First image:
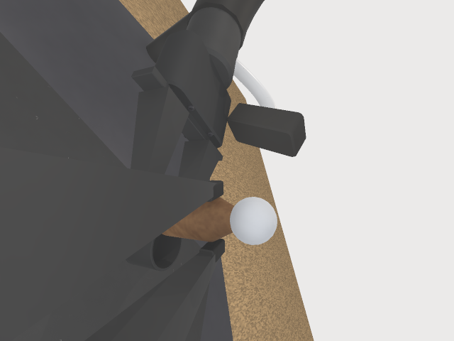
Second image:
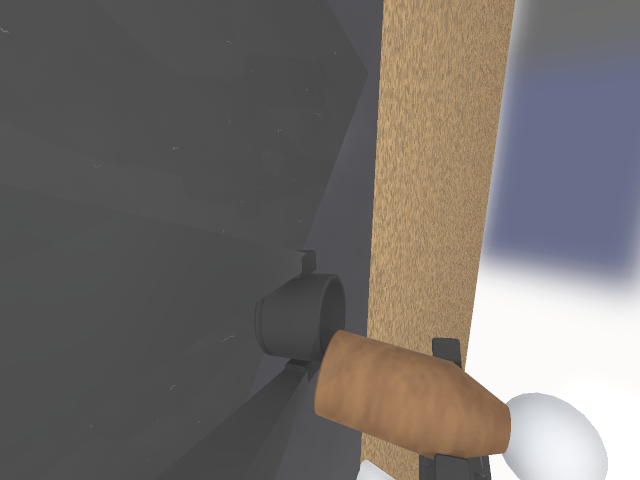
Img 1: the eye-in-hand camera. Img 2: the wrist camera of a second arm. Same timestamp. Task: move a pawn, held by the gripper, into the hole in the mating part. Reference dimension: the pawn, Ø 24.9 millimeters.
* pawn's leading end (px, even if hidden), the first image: [170, 215]
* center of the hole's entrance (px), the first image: [168, 245]
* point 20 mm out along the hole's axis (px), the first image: [195, 249]
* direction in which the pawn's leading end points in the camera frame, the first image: [-0.83, 0.07, 0.56]
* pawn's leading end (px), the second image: [328, 370]
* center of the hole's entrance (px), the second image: [334, 317]
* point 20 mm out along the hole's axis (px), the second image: [391, 322]
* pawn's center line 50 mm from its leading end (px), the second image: [512, 431]
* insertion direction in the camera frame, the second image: [-0.94, 0.01, 0.35]
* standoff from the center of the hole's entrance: 3.2 mm
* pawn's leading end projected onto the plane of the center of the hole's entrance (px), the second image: [318, 368]
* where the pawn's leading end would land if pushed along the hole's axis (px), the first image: [166, 214]
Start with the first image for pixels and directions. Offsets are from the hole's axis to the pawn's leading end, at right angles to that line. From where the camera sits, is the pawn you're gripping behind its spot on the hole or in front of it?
In front
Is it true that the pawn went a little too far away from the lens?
No
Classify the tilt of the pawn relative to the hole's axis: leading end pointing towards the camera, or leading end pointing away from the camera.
away
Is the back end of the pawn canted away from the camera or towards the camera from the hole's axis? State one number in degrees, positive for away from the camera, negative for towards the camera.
-11.0
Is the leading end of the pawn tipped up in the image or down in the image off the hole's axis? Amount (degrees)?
down, 0.7°
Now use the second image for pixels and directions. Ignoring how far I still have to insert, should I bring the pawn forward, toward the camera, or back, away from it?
I should bring it back.
